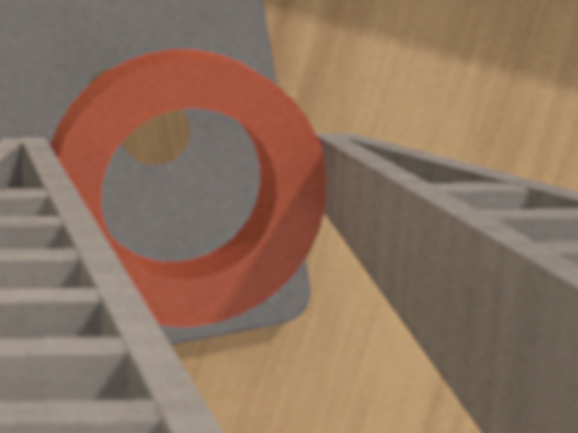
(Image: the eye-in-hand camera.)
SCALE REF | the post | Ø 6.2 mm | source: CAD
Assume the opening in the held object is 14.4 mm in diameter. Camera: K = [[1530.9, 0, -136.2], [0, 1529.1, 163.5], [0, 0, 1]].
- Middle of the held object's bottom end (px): (175, 180)
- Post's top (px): (156, 132)
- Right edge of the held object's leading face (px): (307, 179)
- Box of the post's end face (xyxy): [122, 98, 190, 165]
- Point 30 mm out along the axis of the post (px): (226, 193)
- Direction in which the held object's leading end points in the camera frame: [-0.01, -0.21, 0.98]
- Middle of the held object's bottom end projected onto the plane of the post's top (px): (154, 160)

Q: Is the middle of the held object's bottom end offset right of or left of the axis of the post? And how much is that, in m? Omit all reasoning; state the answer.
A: 0.000 m

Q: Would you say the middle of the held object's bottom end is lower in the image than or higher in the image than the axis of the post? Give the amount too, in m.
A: 0.003 m lower
